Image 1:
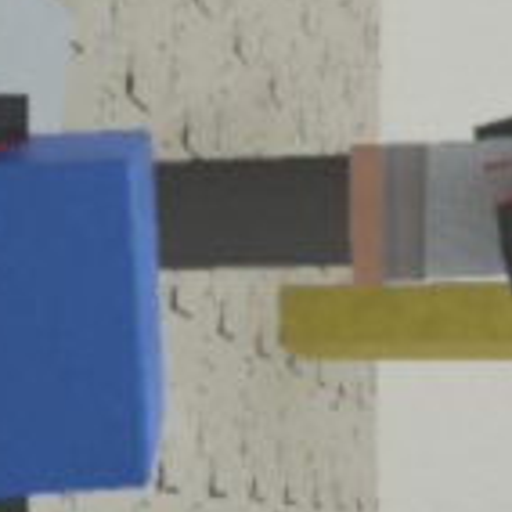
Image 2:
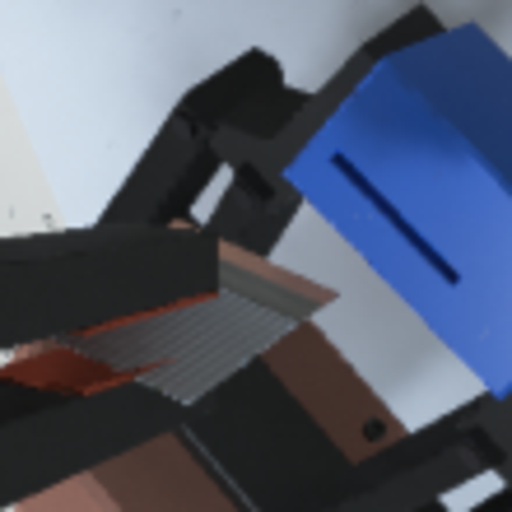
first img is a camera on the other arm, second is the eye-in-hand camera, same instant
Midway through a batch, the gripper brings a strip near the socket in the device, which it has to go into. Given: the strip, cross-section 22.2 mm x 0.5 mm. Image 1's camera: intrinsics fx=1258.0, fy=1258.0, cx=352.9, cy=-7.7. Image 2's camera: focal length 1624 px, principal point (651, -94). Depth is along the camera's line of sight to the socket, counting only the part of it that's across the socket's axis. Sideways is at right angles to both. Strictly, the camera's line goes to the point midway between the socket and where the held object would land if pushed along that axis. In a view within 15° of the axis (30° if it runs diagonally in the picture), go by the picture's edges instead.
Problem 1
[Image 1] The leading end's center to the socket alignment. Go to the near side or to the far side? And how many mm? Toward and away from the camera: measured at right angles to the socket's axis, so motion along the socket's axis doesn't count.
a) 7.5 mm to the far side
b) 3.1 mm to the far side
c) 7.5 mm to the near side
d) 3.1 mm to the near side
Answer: b

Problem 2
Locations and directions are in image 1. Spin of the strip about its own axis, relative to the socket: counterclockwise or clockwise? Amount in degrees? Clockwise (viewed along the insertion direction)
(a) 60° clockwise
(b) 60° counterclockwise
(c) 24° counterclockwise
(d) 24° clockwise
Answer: c

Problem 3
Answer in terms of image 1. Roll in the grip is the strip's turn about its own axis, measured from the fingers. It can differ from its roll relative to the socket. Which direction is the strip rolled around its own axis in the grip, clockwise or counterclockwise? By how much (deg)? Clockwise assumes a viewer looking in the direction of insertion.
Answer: 20° clockwise
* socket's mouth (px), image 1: (146, 263)
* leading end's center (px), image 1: (350, 216)
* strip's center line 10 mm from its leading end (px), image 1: (425, 213)
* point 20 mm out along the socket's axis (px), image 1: (297, 255)
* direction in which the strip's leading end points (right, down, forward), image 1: [-1.00, 0.03, -0.05]
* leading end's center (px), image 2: (257, 257)
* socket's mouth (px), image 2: (394, 218)
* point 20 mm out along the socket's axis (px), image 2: (325, 262)
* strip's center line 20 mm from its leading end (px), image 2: (162, 315)
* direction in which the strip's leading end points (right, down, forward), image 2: [0.27, -0.10, 0.96]
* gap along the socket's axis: 27.1 mm
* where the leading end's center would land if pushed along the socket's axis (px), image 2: (358, 198)
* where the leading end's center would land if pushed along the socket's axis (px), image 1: (143, 227)
